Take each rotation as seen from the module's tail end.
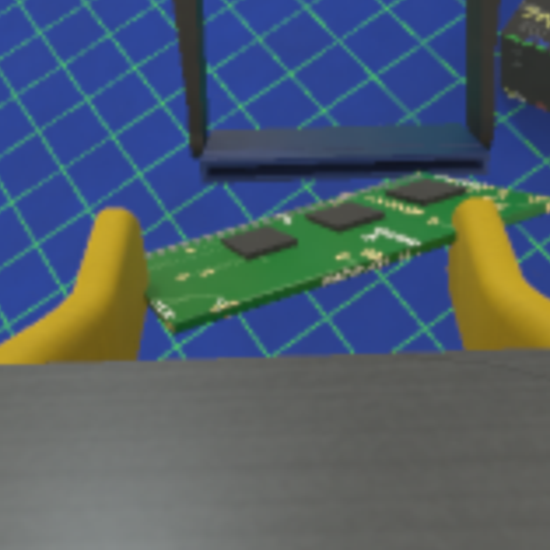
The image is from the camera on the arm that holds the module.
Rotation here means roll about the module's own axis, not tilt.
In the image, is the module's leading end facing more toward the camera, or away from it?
Away

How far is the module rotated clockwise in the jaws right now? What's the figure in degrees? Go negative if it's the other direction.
-11
